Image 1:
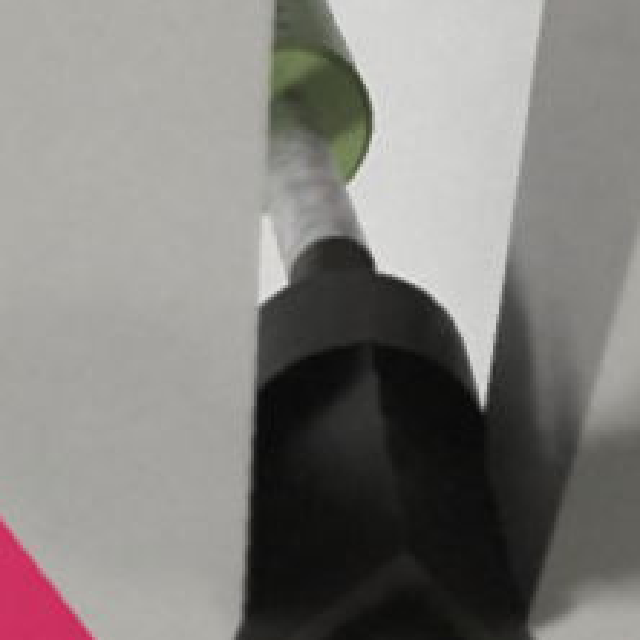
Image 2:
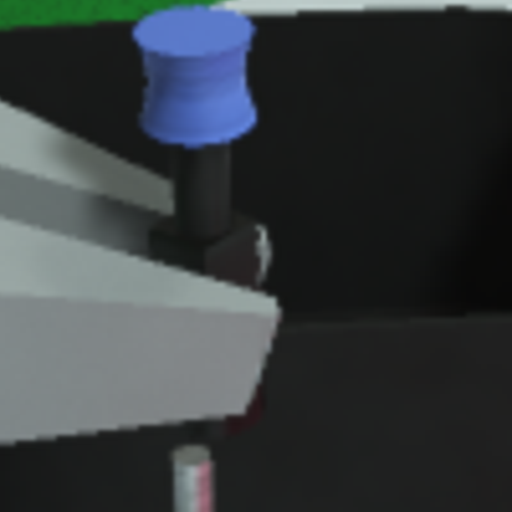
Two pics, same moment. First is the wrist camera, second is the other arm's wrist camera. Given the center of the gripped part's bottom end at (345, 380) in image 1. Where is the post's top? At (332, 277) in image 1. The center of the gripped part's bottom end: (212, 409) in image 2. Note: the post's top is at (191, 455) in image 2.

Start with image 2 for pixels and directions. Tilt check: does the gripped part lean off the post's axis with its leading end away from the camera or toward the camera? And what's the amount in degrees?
4.7° away

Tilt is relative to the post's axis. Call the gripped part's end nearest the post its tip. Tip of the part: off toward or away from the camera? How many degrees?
Away, 4.7°

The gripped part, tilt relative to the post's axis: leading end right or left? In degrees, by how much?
0.8° right

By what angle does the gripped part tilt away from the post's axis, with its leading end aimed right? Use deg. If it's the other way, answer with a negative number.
0.8

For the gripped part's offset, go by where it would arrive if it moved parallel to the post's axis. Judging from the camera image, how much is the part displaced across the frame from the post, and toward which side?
3 mm toward the right

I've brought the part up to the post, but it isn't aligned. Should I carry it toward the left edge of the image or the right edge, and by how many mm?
The left edge, 3 mm

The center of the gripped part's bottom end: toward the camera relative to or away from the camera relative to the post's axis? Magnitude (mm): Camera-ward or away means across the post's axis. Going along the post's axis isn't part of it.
0 mm
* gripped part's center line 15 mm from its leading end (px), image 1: (366, 514)
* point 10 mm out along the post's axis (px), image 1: (359, 354)
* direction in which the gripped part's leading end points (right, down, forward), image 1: [0.01, -0.57, 0.82]
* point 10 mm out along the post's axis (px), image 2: (189, 392)
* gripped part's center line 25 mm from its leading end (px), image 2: (204, 251)
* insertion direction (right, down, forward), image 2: [0.04, 0.80, 0.60]
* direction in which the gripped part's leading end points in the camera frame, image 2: [0.06, 0.74, 0.67]
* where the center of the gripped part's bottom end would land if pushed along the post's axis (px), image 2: (214, 455)
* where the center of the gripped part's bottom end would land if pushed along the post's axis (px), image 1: (327, 323)
